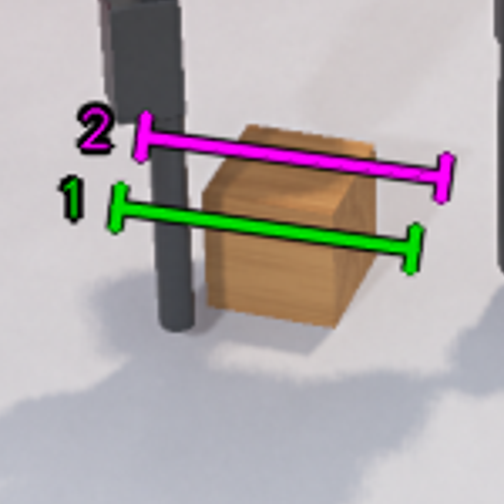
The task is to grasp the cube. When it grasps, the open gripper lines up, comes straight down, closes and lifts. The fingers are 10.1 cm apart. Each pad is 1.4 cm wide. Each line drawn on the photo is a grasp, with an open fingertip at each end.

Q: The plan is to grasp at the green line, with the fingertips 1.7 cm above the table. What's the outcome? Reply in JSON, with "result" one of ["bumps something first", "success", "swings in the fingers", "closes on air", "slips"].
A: {"result": "success"}
